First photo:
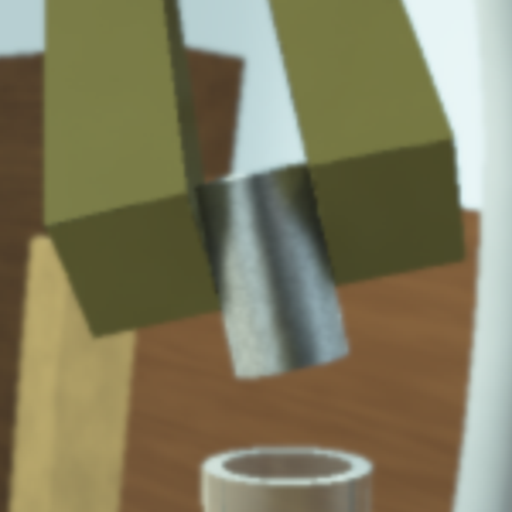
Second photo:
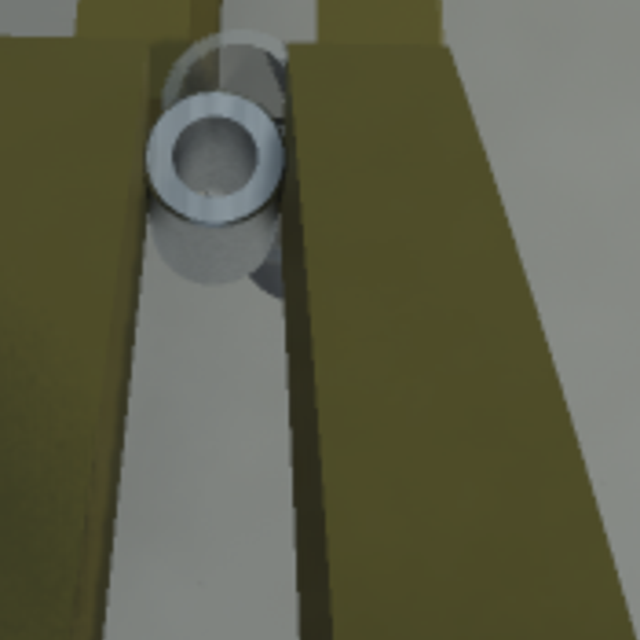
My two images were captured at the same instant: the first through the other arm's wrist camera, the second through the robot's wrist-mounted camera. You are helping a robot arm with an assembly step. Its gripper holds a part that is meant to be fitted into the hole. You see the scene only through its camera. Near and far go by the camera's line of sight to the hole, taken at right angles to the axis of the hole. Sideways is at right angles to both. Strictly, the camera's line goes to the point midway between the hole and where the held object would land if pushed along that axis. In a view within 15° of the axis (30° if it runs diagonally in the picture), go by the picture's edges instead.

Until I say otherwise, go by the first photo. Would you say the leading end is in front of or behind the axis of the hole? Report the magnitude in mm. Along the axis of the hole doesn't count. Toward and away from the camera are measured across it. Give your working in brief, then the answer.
The first photo: leading end at x=292, y=363, hole at x=287, y=465
The second photo: leading end at x=213, y=224, hole at x=234, y=97
Let g be the gap along the axis, d the offset away from the first photo's camera, and s the offset to the right in the first photo
s ≈ 0.4 mm
In the first photo it looks 9.0 mm out along the axis: 0.98 g + 0.22 d = 9.0
In the second photo it looks -8.4 mm out along the axis: 0.42 g - 0.82 d + 0.39 s = -8.4
Solving: g = 6.1 mm, d = 13.6 mm
Answer: Behind, 13.6 mm
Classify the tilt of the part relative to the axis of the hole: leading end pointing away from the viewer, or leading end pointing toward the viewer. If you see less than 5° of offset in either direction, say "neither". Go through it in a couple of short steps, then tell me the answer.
If it were straight, the part would be seen about 82° from end-on
It's seen about 83° from end-on
Its rear end leans 83 - 82 = 1° away from the viewer, so its leading end points toward the viewer
Answer: neither
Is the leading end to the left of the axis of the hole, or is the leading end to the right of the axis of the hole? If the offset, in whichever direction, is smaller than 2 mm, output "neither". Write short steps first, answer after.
Leading end at x=292, y=363, hole at x=287, y=465
Gap along the axis ≈ 6.2 mm
Pushed straight in, it lands at x=291, y=432
Its miss has a component of 4.4 px to the right
Scale that way ≈ 11.91 px/mm
Offset = 4.4 / 11.91 = 0.4 mm
Answer: neither
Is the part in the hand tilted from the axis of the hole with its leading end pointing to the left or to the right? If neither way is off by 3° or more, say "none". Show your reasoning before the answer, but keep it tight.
Leading end at x=292, y=363
10 mm back along its center line: x=268, y=252
If it were straight, that would be at x=292, y=250
The difference has a component of 24.3 px to the left
At about 11.5 px/mm, that's 24.3 / 11.5 = 2.1 mm
Its rear end leans asin(2.1 / 10) = 12° that way, so its leading end points to the right
Answer: Right
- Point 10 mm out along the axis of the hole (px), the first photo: x=287, y=338
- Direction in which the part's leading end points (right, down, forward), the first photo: [0.21, 0.94, 0.26]
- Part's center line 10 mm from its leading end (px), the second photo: x=214, y=187
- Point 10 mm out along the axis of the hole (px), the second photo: x=211, y=51
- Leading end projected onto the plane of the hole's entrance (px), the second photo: x=228, y=245
